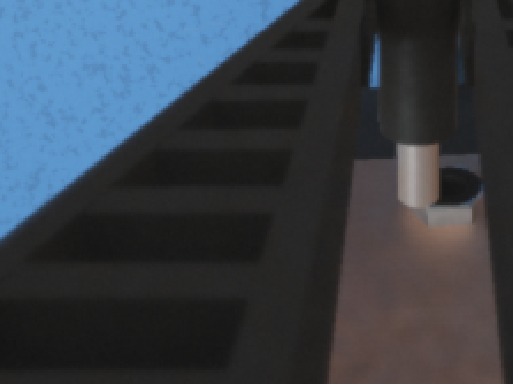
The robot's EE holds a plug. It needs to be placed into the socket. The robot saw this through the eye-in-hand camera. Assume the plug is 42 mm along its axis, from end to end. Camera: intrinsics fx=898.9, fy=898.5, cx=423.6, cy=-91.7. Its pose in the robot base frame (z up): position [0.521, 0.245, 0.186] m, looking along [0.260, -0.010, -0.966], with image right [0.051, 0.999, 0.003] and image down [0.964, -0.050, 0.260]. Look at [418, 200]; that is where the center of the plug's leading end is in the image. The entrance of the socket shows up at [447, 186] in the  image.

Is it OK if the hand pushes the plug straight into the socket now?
No. Swing the plug's back end 3 degrees left, pivoting on its tip. Shift the plug 4 mm right and 15 mm farther from the camera. Then push it straight in.
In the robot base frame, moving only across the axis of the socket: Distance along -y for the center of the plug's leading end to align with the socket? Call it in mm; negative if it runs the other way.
-4
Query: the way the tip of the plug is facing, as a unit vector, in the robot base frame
[1.00, -0.05, 0.00]
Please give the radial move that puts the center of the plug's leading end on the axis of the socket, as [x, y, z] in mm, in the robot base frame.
[0.0, 4.0, -15.4]
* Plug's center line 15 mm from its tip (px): [418, 98]
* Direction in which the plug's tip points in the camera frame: [0.00, 0.97, 0.26]
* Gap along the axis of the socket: 8 mm
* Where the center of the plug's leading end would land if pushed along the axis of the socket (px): [421, 250]
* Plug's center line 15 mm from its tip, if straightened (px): [412, 98]
